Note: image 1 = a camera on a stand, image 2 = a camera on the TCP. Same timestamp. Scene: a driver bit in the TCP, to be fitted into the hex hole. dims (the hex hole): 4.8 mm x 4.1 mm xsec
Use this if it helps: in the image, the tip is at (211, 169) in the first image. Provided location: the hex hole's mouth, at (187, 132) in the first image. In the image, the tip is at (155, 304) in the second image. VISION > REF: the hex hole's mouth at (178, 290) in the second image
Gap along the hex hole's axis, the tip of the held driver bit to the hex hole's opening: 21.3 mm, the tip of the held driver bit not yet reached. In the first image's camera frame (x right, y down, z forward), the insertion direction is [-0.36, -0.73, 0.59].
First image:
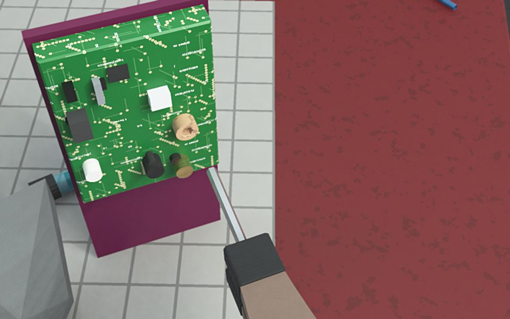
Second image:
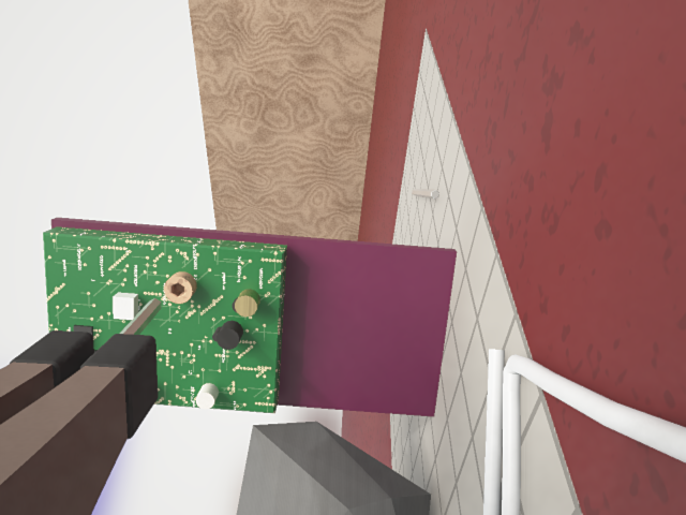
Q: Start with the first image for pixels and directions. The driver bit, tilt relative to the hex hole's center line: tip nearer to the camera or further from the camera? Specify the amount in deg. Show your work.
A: If it were straight, the driver bit would be seen about 53° from end-on
It's seen about 55° from end-on
Its back end leans 55 - 53 = 2° further from the camera, so its tip points nearer to the camera
So: Nearer, 2°
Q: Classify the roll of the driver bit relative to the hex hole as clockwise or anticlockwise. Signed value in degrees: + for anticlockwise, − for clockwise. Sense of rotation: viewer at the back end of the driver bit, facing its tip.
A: 2
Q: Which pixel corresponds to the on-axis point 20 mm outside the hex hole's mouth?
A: (203, 169)
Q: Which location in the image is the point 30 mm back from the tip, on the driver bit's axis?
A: (238, 235)
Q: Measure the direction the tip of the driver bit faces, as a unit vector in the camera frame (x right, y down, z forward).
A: [-0.36, -0.75, 0.56]
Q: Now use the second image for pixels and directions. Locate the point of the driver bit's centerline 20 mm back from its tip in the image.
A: (132, 331)
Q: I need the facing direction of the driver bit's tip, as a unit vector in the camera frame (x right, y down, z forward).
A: [-0.03, -0.26, 0.97]
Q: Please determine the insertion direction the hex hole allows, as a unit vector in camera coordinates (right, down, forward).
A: [0.01, -0.25, 0.97]
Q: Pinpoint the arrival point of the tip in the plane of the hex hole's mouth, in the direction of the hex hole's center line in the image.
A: (177, 282)
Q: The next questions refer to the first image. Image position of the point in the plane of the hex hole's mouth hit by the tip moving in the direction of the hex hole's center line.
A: (193, 130)
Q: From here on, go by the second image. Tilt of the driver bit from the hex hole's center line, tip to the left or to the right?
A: Left
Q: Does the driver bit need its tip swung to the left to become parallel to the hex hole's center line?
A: No
